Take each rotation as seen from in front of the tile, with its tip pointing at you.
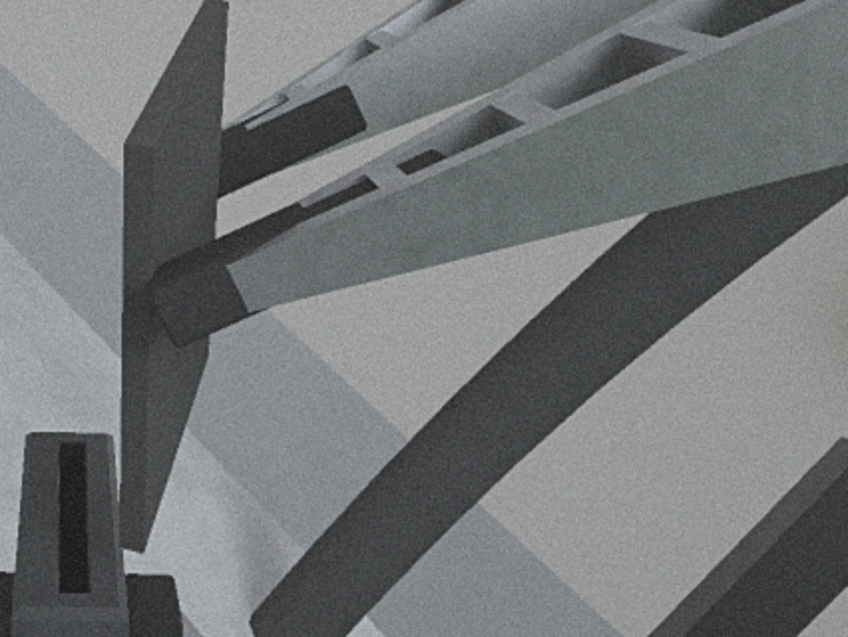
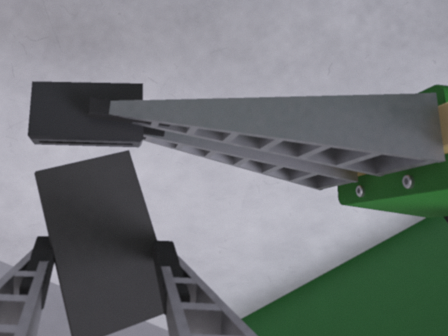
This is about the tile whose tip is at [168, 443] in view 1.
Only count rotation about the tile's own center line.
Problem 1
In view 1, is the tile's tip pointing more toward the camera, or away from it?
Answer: away

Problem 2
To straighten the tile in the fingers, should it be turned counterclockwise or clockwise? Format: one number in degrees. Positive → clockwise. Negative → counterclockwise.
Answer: +18
